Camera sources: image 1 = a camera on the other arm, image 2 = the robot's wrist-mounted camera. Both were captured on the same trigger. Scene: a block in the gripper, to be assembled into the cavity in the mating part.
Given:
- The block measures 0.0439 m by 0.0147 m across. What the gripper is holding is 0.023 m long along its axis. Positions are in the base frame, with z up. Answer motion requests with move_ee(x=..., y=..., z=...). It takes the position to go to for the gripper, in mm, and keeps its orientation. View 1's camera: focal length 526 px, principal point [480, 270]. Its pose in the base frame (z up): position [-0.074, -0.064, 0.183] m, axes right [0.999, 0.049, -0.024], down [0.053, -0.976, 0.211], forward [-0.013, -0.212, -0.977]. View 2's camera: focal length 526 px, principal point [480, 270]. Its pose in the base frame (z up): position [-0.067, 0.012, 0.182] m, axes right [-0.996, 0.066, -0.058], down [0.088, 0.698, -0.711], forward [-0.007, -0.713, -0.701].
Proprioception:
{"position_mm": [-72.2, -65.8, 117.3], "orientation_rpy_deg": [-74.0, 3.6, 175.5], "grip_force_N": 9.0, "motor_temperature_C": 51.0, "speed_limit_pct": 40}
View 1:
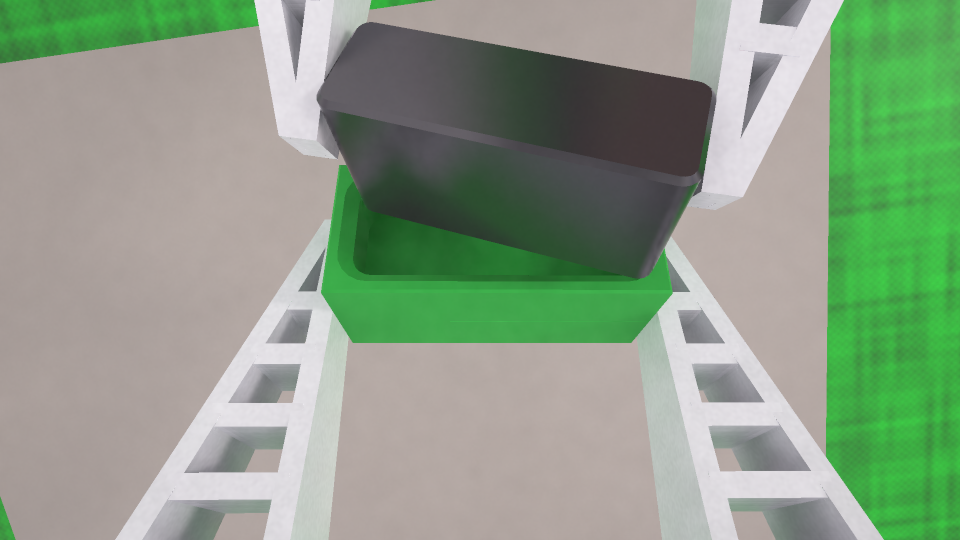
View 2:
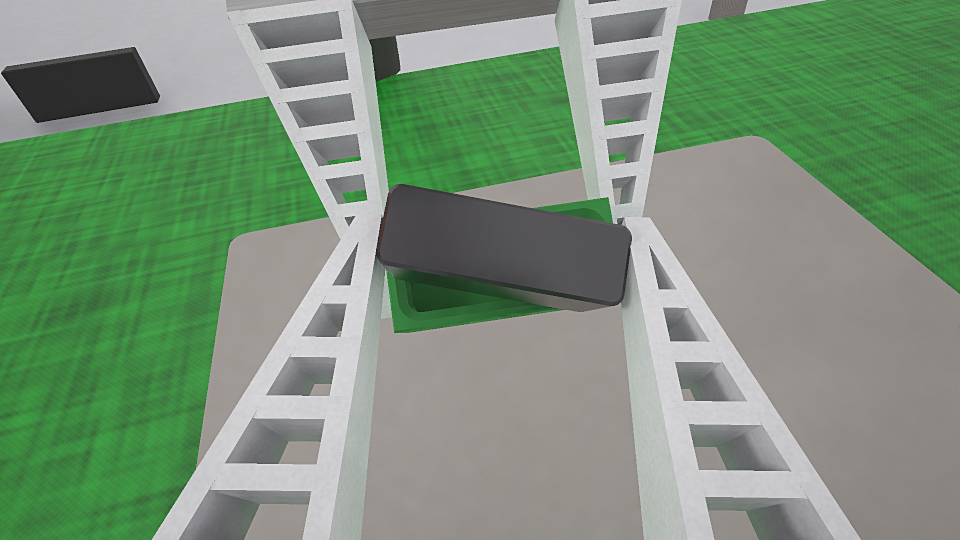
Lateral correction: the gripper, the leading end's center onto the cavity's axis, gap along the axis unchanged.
move_ee(x=-74.2, y=-66.1, z=117.5)
